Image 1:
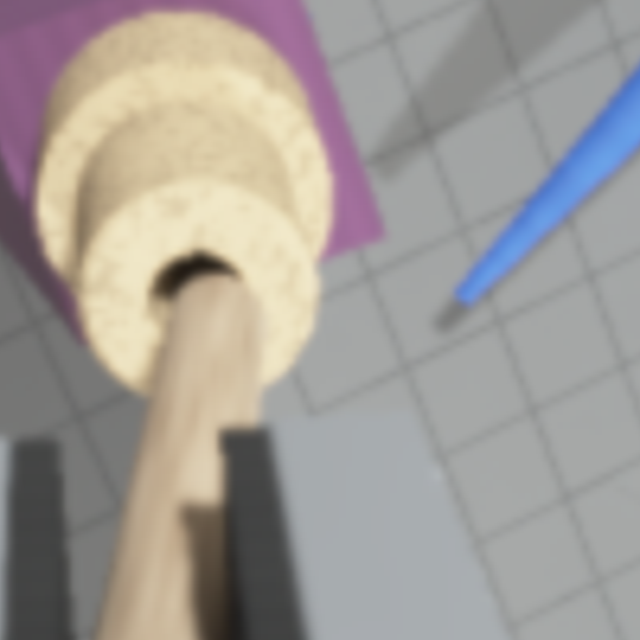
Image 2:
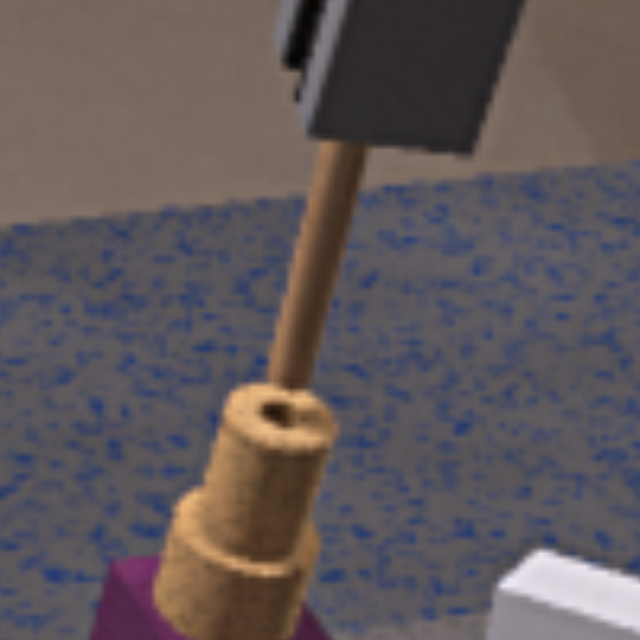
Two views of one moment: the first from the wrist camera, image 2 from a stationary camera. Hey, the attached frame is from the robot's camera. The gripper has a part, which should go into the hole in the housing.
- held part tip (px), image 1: (218, 322)
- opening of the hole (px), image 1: (198, 299)
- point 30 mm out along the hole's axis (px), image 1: (233, 561)
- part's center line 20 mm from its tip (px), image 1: (194, 462)
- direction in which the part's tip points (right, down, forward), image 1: [-0.01, -0.33, 0.94]
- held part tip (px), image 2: (288, 378)
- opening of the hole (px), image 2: (282, 414)
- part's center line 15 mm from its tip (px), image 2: (316, 265)
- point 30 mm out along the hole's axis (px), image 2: (356, 168)
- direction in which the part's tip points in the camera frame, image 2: [-0.14, 0.70, 0.70]
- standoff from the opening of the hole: 0.004 m
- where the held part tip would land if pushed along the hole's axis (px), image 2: (279, 409)
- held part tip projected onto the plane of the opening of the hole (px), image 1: (214, 294)
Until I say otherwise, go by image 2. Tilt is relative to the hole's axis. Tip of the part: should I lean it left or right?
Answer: Left.
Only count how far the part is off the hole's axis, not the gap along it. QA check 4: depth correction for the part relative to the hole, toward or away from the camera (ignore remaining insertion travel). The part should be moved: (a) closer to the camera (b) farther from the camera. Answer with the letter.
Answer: a
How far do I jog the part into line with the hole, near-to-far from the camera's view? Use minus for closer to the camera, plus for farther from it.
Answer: -1 mm
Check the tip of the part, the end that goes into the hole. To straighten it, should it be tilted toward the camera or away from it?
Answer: Toward the camera
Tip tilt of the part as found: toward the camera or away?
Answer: As found, the tip is tilted 7° away from the camera.
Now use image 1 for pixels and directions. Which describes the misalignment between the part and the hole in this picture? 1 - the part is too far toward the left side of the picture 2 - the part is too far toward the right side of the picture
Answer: 2
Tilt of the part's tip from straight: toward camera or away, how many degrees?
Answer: Away, 5°
